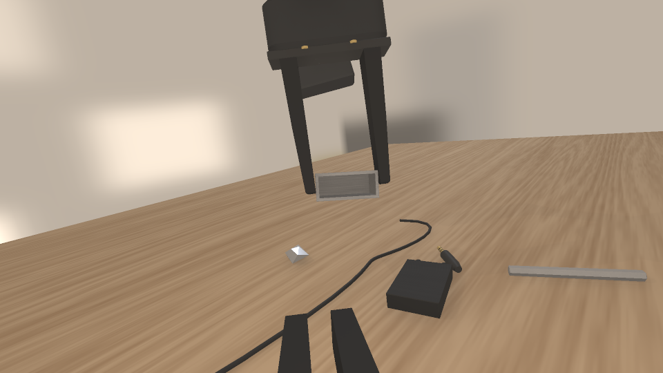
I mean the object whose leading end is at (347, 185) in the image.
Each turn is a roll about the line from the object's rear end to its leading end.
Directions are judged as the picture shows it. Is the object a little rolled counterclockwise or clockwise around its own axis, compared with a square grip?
Clockwise
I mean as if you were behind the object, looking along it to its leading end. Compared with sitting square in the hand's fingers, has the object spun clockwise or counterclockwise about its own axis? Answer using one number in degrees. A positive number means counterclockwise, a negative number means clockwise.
5
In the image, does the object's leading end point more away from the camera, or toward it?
Toward
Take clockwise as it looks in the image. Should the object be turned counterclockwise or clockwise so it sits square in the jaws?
Counterclockwise
